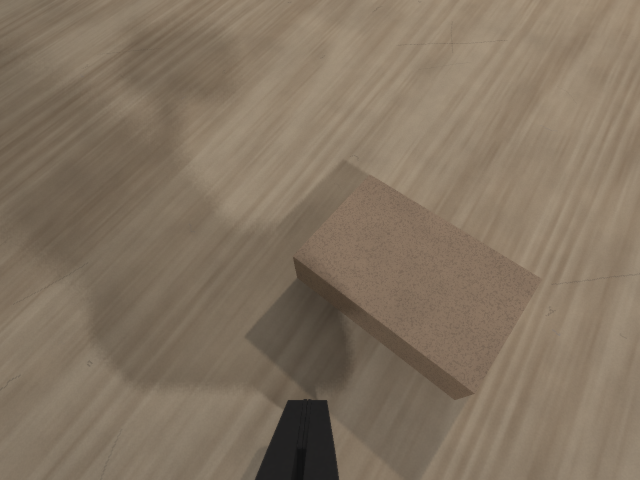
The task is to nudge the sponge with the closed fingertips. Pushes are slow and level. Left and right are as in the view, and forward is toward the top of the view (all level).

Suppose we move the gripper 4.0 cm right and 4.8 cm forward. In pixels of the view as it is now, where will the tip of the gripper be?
(387, 308)

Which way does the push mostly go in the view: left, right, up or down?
up

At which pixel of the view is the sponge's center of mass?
(409, 278)

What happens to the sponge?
It slides along with almost no turn.

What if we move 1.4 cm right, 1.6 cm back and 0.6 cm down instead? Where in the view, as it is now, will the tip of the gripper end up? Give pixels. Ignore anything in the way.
(340, 455)

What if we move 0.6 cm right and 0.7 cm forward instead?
(321, 396)

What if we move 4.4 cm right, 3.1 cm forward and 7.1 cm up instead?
(437, 289)
